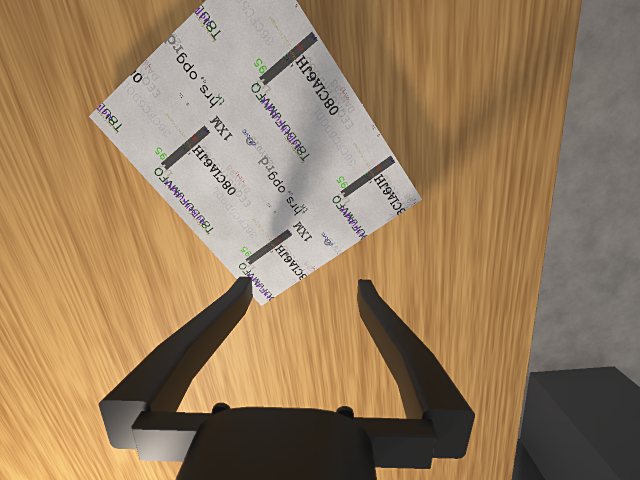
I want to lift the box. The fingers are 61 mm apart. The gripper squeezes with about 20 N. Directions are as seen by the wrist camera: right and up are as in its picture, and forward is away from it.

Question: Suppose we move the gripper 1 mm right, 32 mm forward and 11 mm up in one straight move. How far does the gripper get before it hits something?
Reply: About 24 mm

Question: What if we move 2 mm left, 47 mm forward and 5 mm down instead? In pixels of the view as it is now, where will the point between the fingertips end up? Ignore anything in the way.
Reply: (305, 285)

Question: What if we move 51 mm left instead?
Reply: (217, 288)

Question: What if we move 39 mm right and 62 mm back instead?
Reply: (399, 315)

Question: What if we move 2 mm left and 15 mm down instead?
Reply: (301, 314)
